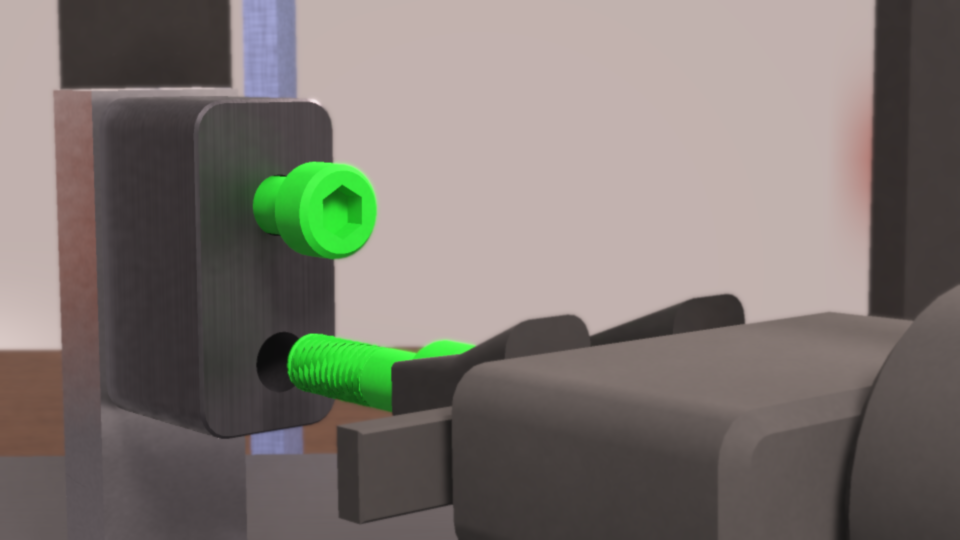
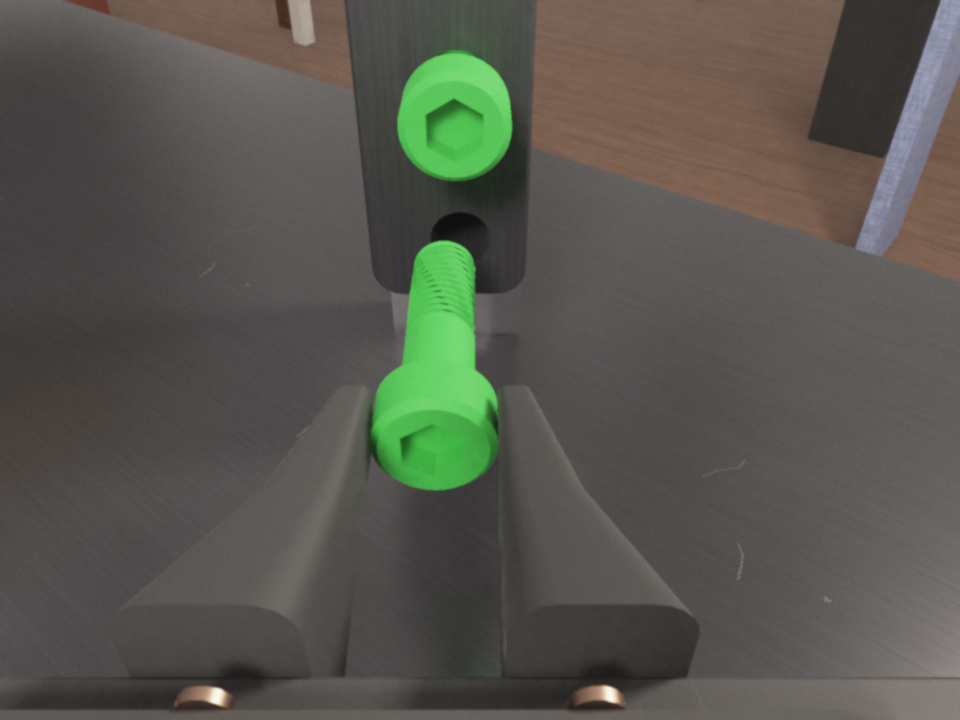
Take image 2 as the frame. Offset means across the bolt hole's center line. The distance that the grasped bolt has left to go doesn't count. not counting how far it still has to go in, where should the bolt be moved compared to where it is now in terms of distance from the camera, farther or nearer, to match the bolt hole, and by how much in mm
farther, 2 mm
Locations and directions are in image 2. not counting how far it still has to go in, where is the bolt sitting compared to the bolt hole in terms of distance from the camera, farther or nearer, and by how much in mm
nearer, 2 mm
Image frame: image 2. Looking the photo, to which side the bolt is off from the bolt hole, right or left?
Left
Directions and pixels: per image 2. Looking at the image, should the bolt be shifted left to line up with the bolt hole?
No
